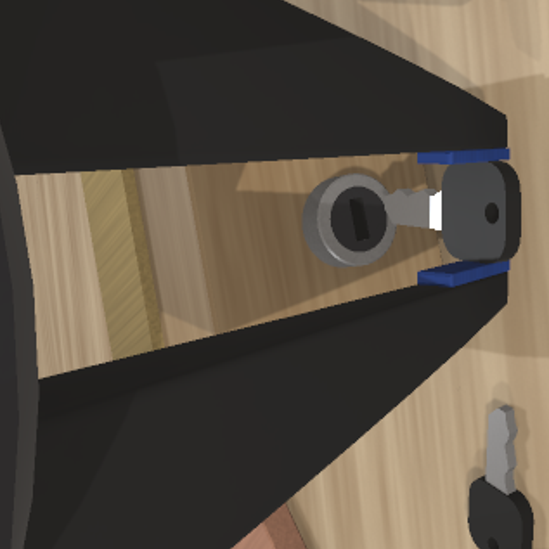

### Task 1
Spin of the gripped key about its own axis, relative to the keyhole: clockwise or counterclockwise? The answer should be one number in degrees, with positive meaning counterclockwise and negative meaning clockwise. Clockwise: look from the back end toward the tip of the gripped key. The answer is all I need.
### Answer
-7
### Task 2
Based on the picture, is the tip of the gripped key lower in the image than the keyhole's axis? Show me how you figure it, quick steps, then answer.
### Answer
Tip at [389, 202], keyhole at [359, 219]
Gap along the axis ≈ 12.0 mm
Pushed straight in, it lands at [358, 207]
Its miss has a component of 11.6 px up in the image
Scale that way ≈ 4.54 px/mm
Offset = 11.6 / 4.54 = 2.6 mm
Answer: no
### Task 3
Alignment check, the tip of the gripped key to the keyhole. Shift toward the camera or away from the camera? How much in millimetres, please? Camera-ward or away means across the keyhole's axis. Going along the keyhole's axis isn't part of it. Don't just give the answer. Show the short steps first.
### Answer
Tip at [389, 202], keyhole at [359, 219]
Gap along the axis ≈ 12.0 mm
Pushed straight in, it lands at [358, 207]
Its miss has a component of 1.2 px away from the camera
Scale that way ≈ 3.91 px/mm
Offset = 1.2 / 3.91 = 0.3 mm
Answer: toward, 0.3 mm
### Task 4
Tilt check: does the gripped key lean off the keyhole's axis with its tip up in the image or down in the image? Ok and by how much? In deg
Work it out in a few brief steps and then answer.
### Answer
Tip at [389, 202]
30 mm back along its center line: [480, 210]
If it were straight, that would be at [479, 186]
The difference has a component of 24.2 px down in the image
At about 5.3 px/mm, that's 24.2 / 5.3 = 4.6 mm
Its back end leans asin(4.6 / 30) = 9° that way, so its tip points up in the image
Answer: up, 9°
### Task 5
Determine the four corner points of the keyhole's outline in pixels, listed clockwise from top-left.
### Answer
[348, 199], [362, 196], [369, 238], [356, 241]
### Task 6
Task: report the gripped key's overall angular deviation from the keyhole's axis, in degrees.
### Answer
9°
